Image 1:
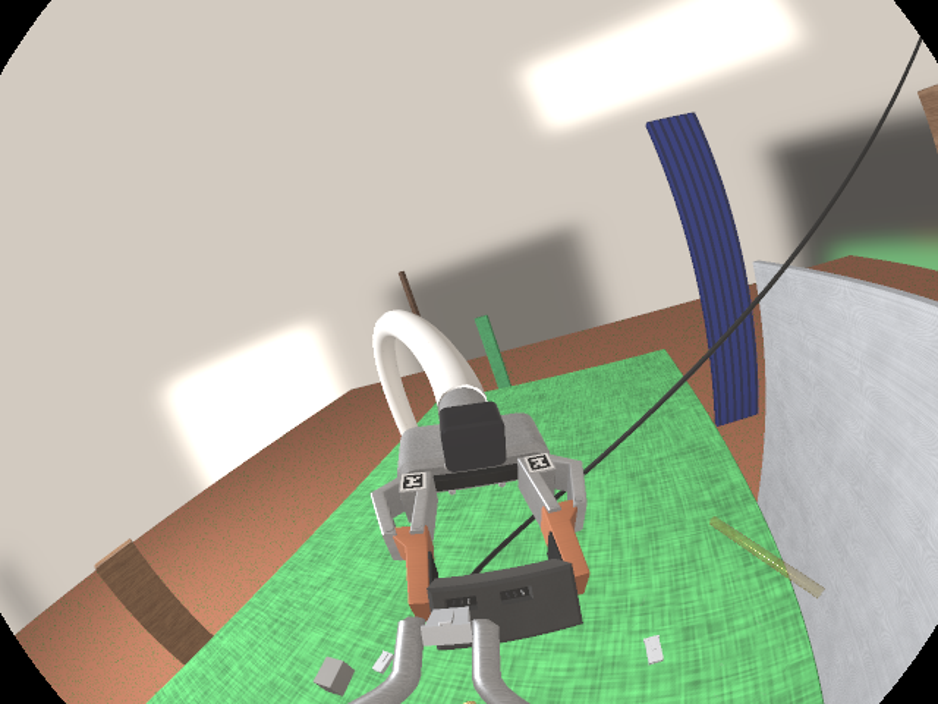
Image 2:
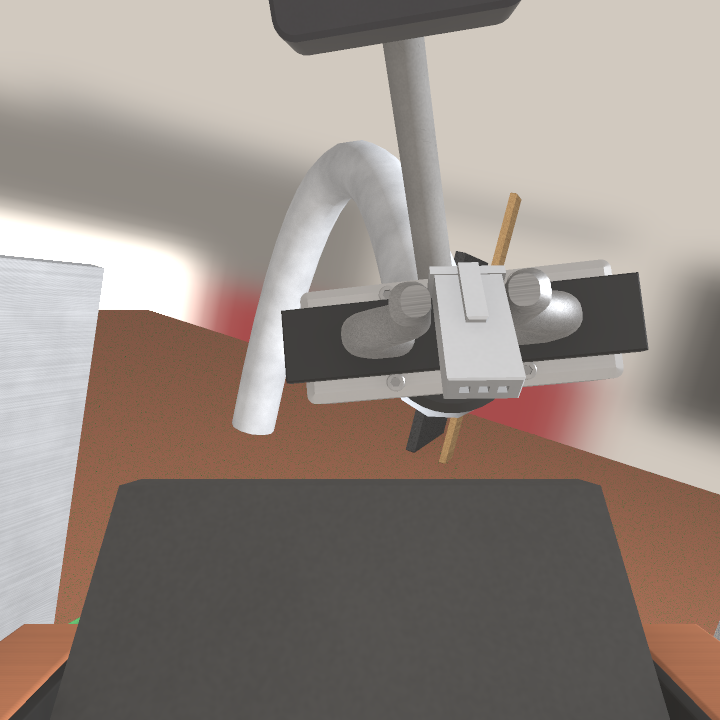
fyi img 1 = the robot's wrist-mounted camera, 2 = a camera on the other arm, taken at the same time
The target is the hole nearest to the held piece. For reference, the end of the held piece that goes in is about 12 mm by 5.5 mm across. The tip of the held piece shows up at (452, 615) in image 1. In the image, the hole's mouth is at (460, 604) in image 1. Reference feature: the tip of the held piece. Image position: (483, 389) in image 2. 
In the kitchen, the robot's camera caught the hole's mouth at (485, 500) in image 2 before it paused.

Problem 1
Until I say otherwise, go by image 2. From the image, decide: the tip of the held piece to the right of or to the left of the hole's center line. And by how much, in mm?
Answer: 2.3 mm right
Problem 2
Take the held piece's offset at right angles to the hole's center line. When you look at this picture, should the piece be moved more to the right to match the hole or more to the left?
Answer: left
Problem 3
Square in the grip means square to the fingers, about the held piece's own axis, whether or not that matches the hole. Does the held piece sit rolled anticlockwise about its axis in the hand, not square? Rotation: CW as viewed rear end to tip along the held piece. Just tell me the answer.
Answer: yes
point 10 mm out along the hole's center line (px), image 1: (459, 610)
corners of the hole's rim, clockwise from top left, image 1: (443, 599), (475, 595), (478, 609), (445, 613)
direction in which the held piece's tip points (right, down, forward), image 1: [0.00, 0.53, 0.85]
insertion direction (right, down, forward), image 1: [0.00, 0.53, 0.85]
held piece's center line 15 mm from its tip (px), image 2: (471, 319)
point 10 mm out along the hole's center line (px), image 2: (475, 436)
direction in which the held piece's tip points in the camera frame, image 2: [0.00, 0.78, -0.62]
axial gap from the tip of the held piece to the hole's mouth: 18.3 mm
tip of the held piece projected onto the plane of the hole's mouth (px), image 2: (502, 499)
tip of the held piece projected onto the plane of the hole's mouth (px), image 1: (454, 604)
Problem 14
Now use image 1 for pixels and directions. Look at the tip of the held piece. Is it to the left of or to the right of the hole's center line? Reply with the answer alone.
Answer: left
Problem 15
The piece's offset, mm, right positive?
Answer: -2.3 mm
